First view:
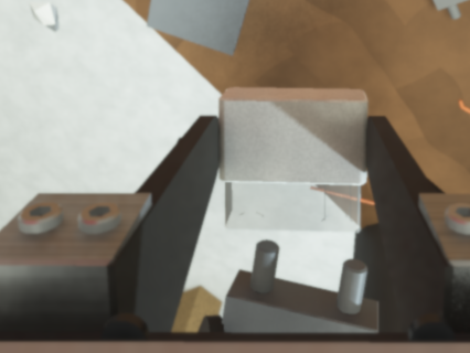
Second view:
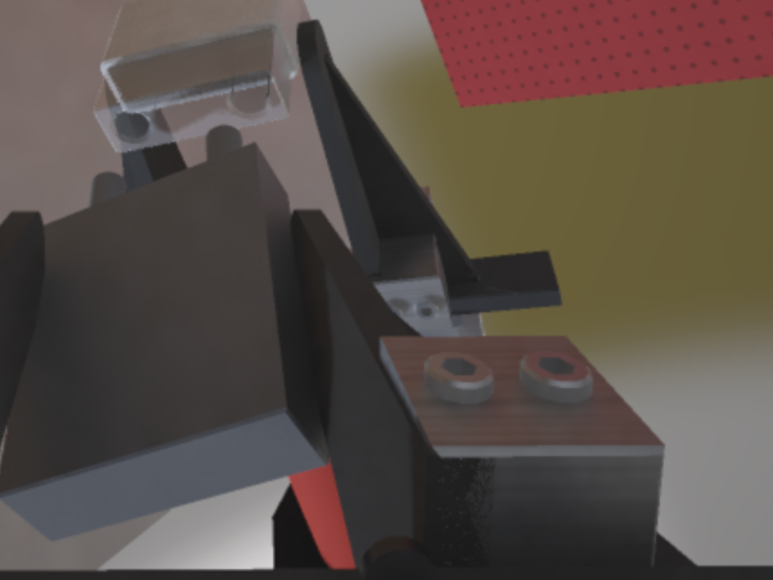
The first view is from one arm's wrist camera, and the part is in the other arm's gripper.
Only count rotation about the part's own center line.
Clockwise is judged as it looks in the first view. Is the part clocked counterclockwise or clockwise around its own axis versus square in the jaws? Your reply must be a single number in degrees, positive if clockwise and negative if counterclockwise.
27

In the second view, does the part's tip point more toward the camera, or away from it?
Away

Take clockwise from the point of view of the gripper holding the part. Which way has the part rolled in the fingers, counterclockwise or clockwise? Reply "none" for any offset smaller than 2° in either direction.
Counterclockwise
